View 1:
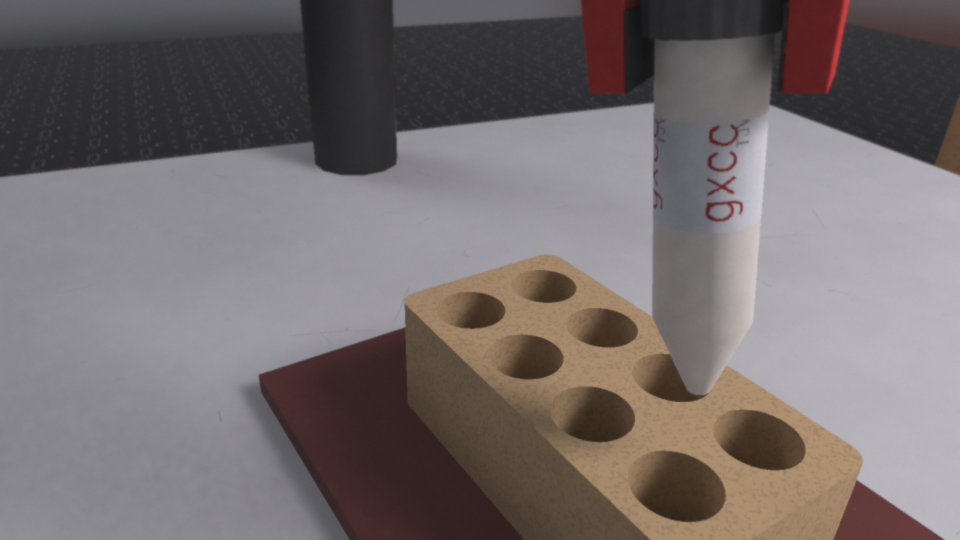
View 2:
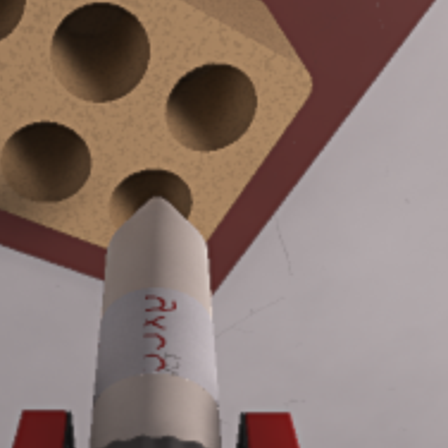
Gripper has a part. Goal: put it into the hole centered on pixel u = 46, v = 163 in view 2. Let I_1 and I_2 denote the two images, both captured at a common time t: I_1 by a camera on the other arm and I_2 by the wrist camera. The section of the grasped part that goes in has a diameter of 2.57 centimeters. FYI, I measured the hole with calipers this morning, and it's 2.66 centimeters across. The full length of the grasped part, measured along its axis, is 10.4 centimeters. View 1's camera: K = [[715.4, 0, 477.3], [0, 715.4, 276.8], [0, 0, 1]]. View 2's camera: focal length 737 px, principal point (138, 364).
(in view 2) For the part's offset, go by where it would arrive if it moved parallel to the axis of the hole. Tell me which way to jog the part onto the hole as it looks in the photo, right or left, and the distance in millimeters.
Left, 29 millimeters
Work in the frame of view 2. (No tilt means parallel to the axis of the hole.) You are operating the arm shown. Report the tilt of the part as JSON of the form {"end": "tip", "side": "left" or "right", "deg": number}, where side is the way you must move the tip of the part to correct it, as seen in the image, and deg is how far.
{"end": "tip", "side": "left", "deg": 8}
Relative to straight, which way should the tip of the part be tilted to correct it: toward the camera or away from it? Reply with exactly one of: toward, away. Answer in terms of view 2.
toward
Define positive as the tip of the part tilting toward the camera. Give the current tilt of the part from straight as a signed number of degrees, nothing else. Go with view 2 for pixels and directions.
-2
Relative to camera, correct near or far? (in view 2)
Near
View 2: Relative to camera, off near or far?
Far
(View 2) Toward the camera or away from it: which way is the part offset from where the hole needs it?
Away
